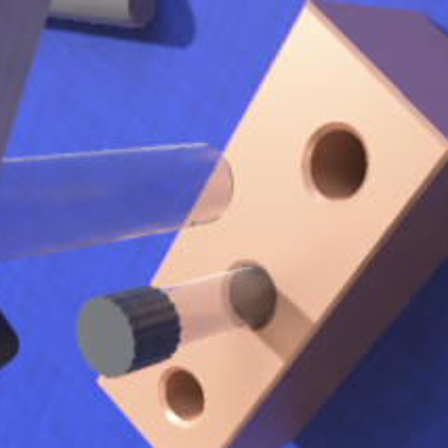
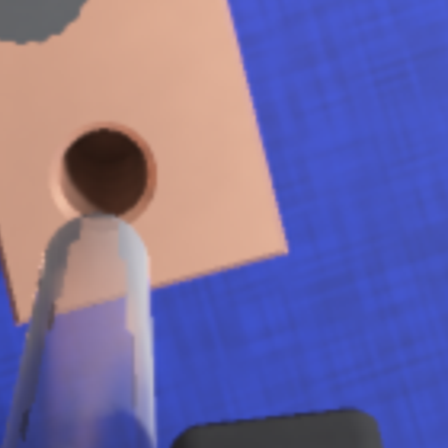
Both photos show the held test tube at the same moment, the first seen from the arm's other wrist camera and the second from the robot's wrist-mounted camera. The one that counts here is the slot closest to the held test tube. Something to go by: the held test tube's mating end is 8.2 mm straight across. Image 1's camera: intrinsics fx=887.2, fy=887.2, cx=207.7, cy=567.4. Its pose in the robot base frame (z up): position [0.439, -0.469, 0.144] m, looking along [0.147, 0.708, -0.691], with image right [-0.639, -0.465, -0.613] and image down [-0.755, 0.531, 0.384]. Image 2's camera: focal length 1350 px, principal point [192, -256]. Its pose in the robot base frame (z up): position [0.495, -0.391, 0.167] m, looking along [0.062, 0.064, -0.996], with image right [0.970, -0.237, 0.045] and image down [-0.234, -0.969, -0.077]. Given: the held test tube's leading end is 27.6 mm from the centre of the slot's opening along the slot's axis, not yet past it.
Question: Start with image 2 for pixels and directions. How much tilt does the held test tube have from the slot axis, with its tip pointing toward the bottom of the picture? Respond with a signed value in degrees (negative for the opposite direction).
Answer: -0.3

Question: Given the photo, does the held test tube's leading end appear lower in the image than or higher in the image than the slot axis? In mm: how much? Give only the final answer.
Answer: 0 mm

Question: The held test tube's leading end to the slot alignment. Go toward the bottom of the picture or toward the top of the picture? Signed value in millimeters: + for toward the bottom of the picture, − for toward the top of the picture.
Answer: 0

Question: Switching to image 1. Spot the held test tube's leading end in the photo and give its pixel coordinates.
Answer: [206, 183]

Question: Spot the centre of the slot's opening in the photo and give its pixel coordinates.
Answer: [334, 166]

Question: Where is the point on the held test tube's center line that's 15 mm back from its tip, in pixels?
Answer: [114, 196]

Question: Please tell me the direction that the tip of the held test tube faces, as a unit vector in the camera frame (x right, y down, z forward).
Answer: [0.61, -0.38, 0.69]

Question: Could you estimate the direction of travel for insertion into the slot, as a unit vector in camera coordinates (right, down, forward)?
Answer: [0.61, -0.38, 0.69]

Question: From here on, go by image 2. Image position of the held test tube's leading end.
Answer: [95, 264]

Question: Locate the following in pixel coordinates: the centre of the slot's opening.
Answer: [103, 176]

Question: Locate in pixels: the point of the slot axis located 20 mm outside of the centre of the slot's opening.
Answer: [98, 234]

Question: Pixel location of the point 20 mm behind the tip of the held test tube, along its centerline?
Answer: [86, 364]

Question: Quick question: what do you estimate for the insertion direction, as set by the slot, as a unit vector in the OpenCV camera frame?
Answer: [-0.05, 0.08, 1.00]

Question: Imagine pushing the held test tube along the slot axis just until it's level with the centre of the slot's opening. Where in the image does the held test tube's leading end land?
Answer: [102, 177]

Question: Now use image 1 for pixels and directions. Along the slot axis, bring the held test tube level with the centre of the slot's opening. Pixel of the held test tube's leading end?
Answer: [335, 166]
